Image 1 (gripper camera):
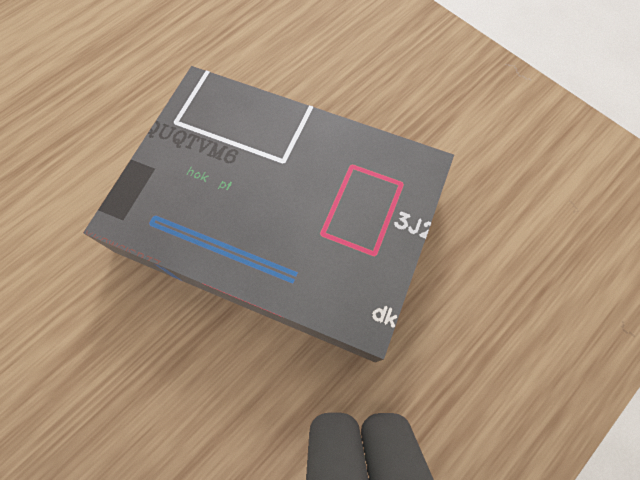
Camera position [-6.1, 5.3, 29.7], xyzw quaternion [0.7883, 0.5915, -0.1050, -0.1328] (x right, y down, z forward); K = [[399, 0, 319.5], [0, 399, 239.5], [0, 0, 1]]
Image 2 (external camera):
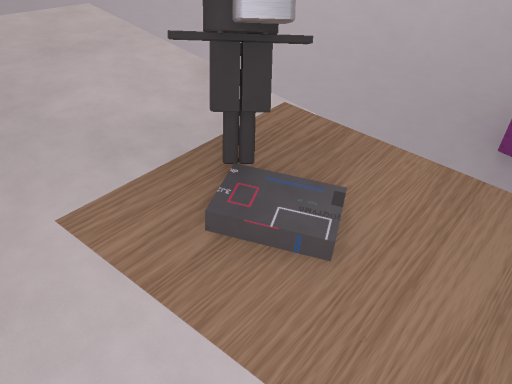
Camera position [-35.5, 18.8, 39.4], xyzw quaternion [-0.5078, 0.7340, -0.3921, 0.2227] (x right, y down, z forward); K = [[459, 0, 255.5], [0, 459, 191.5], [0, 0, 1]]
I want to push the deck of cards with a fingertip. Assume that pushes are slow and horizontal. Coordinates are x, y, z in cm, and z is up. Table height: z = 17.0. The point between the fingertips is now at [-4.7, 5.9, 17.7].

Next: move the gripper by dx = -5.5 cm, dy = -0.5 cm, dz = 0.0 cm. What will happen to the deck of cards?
It slides, and turns counterclockwise by about 20° (seen from above).
